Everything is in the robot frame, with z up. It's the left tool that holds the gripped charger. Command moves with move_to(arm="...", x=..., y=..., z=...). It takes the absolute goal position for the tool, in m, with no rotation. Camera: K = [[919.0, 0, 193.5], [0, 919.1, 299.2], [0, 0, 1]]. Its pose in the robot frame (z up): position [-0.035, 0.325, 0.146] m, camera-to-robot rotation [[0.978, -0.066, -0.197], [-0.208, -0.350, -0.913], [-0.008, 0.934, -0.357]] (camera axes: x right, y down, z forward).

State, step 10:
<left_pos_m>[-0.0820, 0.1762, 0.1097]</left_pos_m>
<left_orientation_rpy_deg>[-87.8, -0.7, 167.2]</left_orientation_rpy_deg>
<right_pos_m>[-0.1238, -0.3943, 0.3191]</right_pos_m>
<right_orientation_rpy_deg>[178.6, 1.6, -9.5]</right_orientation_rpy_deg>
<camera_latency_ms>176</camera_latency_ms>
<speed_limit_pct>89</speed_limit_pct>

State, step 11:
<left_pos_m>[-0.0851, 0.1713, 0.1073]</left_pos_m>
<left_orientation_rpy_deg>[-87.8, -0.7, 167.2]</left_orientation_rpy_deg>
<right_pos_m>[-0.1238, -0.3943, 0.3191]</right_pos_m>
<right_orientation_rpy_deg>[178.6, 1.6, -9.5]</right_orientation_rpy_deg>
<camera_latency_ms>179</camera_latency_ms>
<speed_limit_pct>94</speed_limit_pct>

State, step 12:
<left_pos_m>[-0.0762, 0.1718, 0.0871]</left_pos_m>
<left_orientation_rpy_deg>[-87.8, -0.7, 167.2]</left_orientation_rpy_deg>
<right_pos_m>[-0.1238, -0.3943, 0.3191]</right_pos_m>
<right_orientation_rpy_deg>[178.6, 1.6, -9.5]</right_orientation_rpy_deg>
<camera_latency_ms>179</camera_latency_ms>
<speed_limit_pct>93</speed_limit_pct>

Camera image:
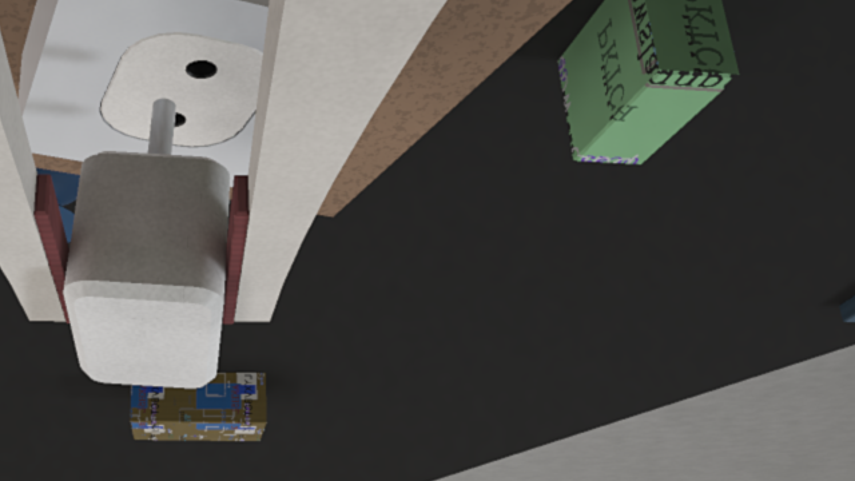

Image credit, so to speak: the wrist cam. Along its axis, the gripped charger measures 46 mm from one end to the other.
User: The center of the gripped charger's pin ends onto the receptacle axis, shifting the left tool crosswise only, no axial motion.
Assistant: move_to(arm="left", x=-0.0726, y=0.1696, z=0.0871)
